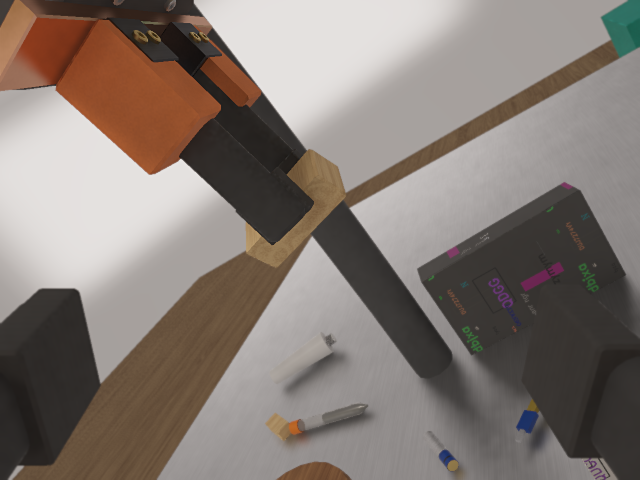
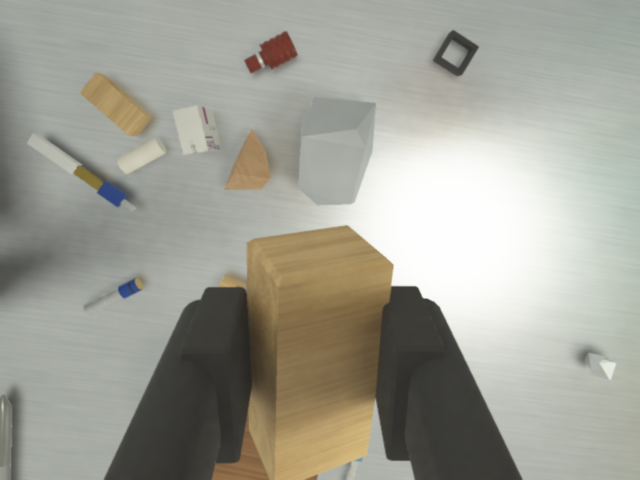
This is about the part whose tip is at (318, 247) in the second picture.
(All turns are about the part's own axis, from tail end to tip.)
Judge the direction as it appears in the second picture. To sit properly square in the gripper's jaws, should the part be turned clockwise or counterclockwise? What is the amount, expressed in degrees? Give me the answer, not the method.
24° clockwise

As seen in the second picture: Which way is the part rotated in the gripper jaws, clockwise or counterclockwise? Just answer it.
counterclockwise

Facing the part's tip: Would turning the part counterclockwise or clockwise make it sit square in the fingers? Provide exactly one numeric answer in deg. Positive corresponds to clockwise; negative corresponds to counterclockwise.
24

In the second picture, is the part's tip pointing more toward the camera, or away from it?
toward
